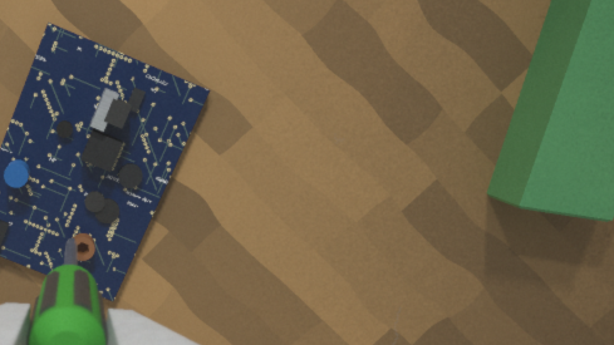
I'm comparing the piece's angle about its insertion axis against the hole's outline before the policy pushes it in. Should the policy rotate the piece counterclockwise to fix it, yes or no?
No.
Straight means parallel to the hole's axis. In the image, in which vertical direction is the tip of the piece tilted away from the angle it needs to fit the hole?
Down
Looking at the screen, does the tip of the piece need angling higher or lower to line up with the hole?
Higher
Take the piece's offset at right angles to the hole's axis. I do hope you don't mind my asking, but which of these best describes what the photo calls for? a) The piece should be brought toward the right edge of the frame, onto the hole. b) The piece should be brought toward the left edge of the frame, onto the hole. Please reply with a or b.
a
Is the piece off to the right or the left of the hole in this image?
The left
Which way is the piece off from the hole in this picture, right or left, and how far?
Left, 3 mm
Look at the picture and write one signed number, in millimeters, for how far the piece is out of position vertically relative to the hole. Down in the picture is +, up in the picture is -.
-3 mm
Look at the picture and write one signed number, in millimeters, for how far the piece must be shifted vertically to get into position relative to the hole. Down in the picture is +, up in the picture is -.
+3 mm
